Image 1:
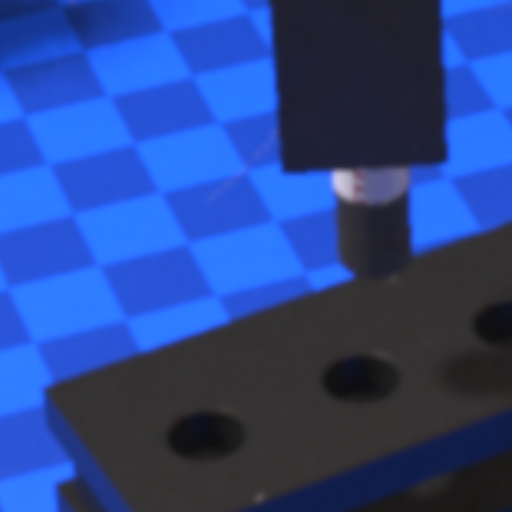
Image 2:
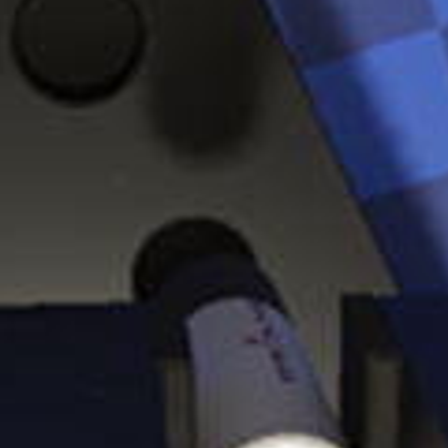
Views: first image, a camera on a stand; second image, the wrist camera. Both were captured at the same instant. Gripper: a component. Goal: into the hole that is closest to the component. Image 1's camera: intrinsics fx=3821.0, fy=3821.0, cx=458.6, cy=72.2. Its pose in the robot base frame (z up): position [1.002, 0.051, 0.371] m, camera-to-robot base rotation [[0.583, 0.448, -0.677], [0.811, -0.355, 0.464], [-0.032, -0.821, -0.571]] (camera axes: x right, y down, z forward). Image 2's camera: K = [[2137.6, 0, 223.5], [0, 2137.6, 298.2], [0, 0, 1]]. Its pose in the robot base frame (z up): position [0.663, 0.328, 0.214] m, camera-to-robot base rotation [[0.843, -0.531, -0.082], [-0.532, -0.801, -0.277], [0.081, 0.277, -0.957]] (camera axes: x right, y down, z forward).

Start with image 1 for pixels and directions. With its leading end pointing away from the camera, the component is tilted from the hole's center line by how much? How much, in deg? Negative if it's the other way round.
1

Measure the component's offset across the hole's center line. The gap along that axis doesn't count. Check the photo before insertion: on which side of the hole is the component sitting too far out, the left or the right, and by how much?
The right, 2.9 mm

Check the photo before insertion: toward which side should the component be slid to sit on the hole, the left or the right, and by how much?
The left, 2.9 mm

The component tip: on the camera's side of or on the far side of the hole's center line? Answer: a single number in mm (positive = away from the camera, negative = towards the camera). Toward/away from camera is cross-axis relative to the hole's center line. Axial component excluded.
-0.4
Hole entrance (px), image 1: (361, 376)
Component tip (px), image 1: (375, 257)
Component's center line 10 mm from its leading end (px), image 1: (372, 200)
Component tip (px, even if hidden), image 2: (218, 315)
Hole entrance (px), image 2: (195, 279)
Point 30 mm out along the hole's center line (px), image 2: (221, 382)
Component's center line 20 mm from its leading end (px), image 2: (245, 393)
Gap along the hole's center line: 21.5 mm
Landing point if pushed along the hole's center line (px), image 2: (200, 248)
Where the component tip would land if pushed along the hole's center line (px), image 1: (382, 377)
